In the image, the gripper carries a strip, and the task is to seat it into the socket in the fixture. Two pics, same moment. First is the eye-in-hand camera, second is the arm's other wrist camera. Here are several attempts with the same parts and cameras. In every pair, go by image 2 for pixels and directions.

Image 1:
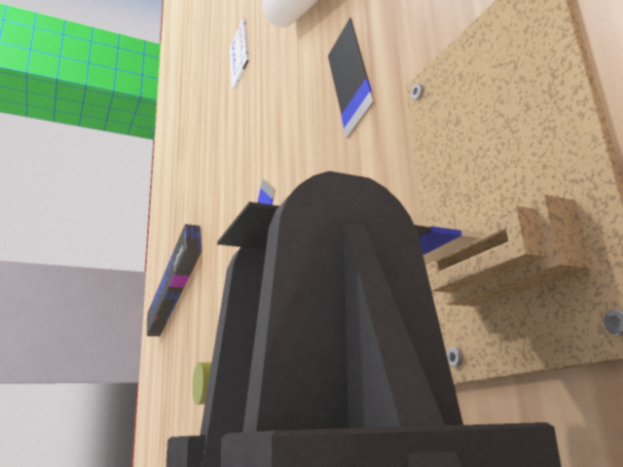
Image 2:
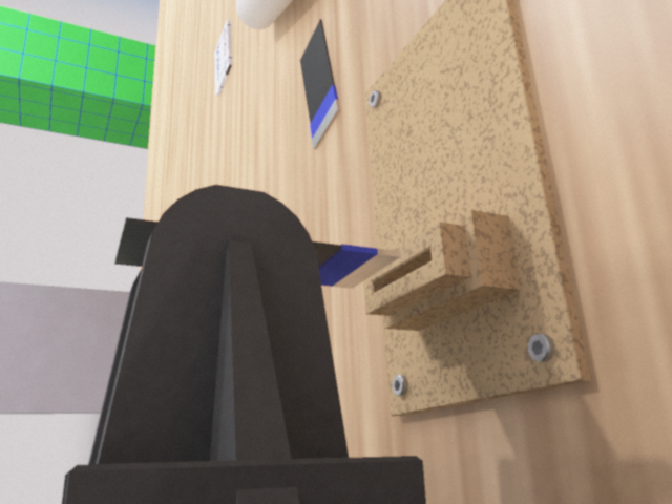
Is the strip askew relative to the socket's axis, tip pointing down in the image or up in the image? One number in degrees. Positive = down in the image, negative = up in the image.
0
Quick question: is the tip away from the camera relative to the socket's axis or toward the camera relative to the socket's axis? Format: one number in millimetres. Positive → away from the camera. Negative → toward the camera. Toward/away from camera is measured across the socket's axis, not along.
0
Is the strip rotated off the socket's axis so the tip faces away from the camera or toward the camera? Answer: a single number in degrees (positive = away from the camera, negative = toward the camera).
-2
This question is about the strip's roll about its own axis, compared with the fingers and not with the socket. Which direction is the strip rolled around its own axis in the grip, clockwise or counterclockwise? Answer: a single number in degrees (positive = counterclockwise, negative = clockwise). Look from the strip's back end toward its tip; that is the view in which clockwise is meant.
0
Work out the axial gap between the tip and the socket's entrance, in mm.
5 mm

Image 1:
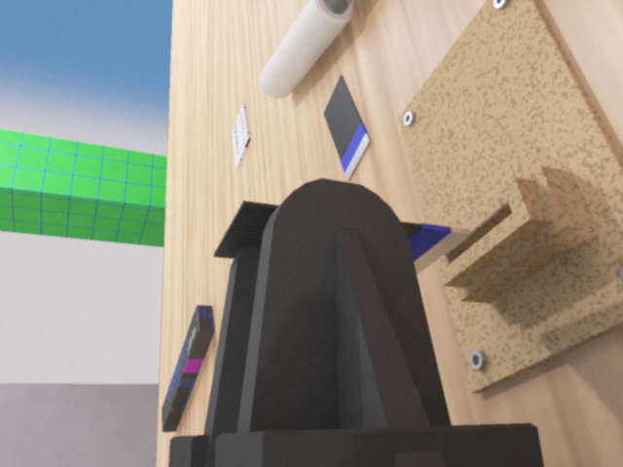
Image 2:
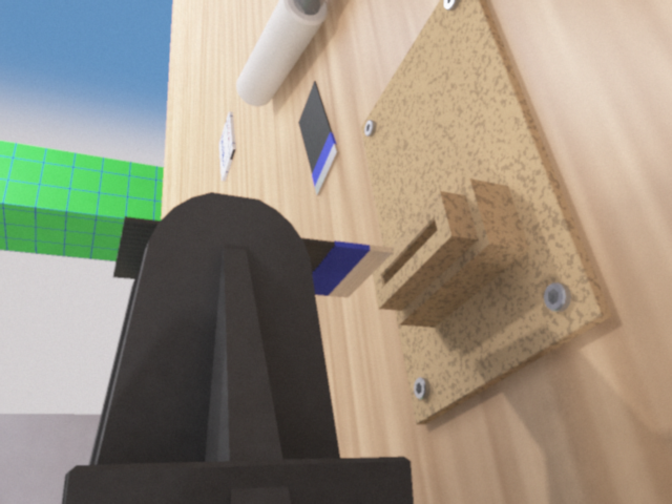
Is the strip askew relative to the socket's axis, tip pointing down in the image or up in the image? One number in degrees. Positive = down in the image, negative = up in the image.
0
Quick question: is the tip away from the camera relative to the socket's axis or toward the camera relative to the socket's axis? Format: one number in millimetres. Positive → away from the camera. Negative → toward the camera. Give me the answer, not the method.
2
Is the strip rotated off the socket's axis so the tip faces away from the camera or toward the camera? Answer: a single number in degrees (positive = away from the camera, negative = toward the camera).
0
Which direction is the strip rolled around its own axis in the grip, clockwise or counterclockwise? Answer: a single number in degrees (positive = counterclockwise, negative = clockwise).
9
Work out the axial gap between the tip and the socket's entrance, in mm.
6 mm

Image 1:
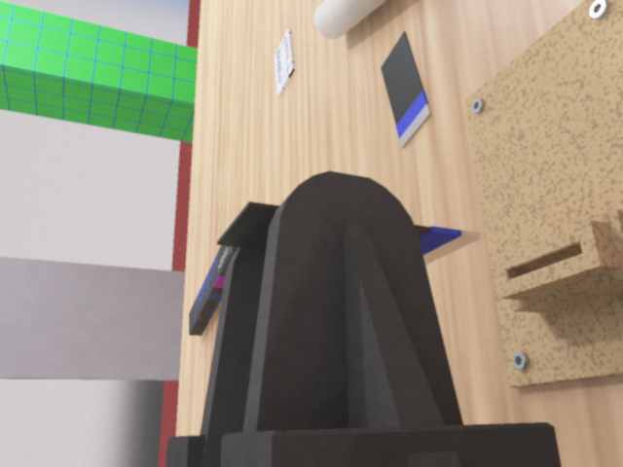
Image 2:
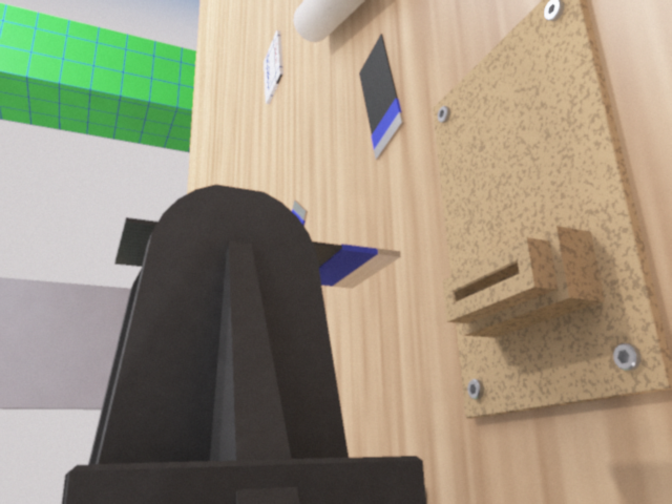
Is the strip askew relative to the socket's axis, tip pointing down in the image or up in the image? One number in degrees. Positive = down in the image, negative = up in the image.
0
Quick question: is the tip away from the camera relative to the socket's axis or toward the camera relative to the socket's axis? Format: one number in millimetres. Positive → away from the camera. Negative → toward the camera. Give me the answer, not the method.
0
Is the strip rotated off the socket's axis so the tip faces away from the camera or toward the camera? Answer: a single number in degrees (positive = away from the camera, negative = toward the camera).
0
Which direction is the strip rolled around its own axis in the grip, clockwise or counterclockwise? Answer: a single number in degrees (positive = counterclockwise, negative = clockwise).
0
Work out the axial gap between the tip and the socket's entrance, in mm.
22 mm
